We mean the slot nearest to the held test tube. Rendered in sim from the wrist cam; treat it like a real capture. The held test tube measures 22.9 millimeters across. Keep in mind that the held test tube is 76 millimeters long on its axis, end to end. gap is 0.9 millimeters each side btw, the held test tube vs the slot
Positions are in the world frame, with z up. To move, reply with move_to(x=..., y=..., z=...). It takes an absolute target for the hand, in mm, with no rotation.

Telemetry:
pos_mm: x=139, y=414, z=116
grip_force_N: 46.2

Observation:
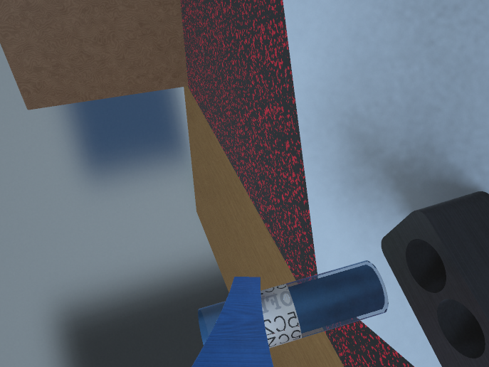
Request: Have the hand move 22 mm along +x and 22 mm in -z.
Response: move_to(x=161, y=414, z=94)
